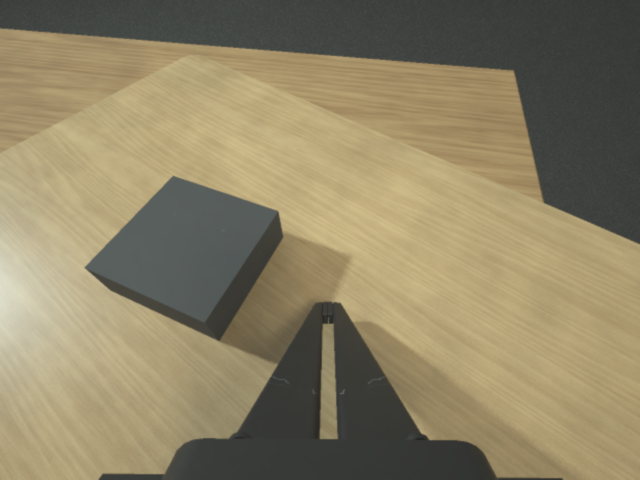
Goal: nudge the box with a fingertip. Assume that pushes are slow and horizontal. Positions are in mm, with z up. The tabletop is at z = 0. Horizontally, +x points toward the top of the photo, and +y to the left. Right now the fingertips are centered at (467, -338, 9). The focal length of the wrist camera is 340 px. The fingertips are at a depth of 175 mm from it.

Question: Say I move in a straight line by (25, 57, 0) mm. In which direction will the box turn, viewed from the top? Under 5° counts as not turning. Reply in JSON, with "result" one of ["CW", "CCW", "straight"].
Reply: {"result": "straight"}
